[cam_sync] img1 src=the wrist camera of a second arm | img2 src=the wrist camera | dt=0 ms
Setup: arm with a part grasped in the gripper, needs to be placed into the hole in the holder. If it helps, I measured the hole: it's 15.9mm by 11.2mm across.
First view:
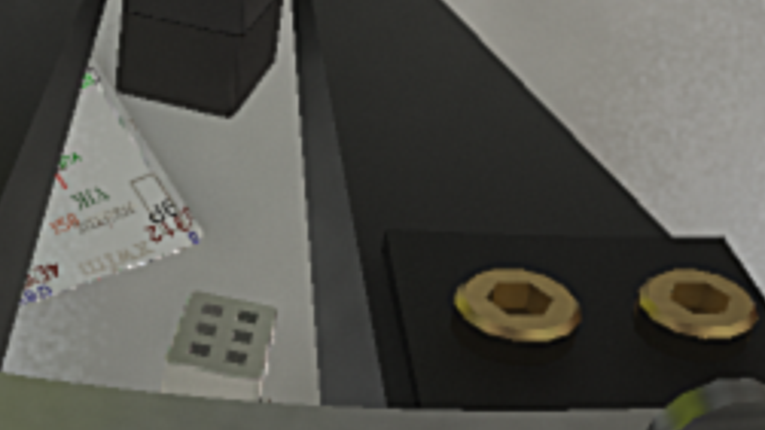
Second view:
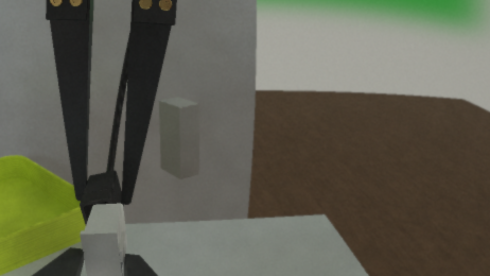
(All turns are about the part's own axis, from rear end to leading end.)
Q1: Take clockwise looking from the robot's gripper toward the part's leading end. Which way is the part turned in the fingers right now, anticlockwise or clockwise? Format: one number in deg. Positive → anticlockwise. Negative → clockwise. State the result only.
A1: 12
